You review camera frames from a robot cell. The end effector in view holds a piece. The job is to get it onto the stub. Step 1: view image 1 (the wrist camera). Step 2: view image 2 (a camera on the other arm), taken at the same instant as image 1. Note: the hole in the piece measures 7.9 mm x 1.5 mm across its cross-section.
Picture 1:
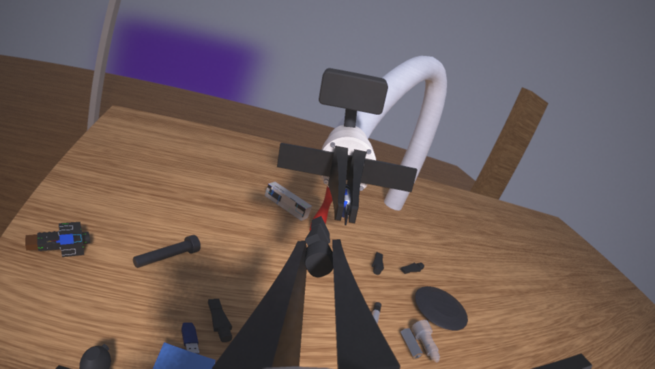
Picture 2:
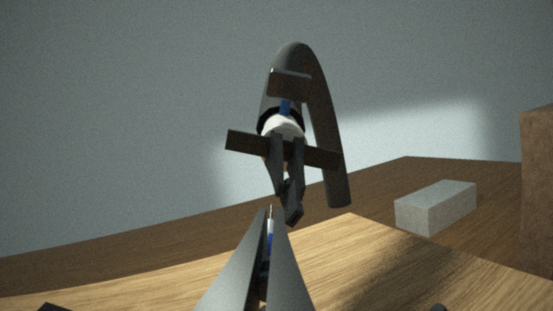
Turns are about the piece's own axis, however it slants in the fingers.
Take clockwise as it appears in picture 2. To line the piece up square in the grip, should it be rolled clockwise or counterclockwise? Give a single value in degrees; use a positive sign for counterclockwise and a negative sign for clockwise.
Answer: 22
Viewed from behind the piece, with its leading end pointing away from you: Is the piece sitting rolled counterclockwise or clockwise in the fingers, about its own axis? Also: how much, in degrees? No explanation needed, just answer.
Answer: Counterclockwise, 22 degrees
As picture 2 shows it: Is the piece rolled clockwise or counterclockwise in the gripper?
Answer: Clockwise
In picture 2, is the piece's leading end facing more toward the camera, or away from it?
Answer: Toward
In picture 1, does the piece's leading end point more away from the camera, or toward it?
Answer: Away
